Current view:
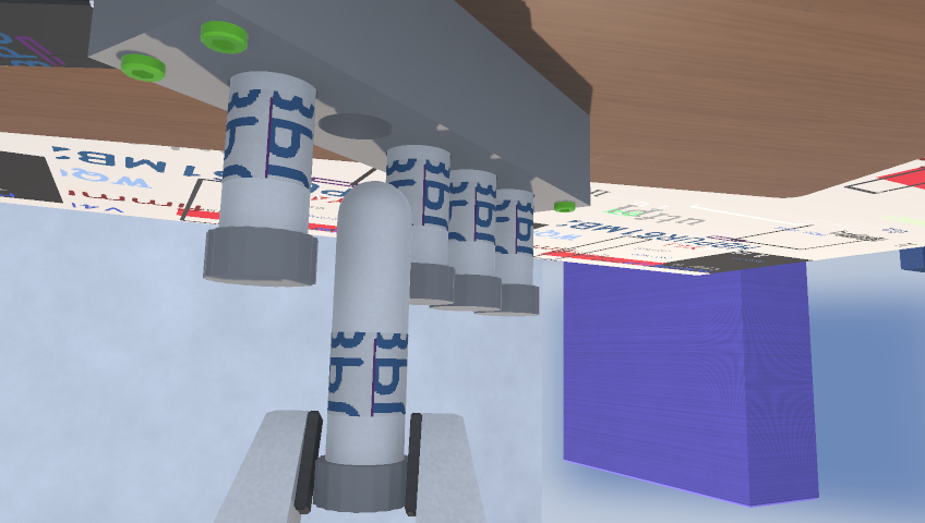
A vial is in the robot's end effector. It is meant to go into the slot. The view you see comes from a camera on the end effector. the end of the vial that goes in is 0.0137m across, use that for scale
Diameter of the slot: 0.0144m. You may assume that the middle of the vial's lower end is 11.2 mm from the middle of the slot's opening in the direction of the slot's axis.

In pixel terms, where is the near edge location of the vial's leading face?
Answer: (376, 180)

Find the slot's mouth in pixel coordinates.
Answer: (356, 127)

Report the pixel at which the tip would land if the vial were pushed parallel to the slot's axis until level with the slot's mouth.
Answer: (379, 125)

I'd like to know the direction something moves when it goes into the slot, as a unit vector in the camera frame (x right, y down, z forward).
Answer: [0.02, -0.99, 0.15]

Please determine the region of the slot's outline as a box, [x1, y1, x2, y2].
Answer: [318, 113, 393, 139]

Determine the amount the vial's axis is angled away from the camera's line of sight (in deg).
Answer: 75

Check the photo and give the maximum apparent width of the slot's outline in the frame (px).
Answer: 76

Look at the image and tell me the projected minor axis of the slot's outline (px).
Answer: 25

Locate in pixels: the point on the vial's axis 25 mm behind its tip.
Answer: (370, 316)

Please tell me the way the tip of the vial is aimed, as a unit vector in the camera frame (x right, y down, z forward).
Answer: [0.02, -0.99, 0.15]

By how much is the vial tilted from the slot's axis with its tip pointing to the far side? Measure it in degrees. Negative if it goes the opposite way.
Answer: 0

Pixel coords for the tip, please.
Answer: (376, 182)

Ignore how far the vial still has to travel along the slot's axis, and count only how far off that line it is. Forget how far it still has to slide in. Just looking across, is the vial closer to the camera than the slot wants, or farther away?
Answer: closer
